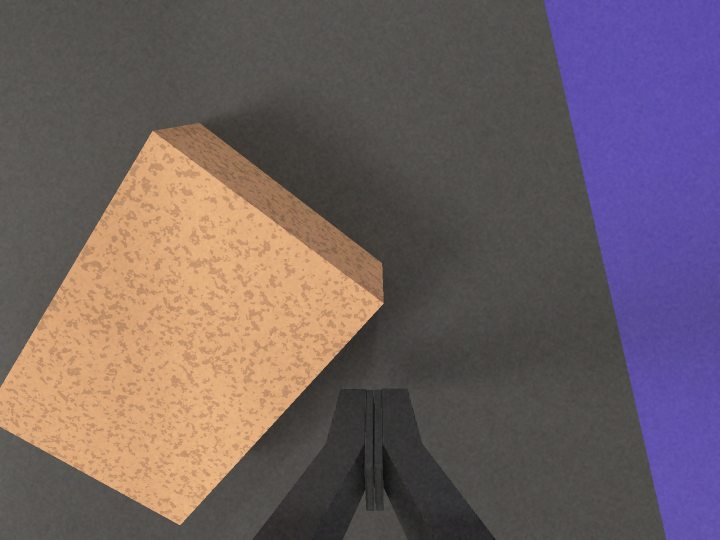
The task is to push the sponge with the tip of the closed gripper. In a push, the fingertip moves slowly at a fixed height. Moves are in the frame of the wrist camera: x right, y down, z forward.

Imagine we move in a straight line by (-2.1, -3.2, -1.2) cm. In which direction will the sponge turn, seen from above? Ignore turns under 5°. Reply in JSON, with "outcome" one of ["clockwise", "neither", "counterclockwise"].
{"outcome": "counterclockwise"}

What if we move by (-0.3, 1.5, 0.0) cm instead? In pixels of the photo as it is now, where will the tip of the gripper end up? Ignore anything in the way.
(362, 462)
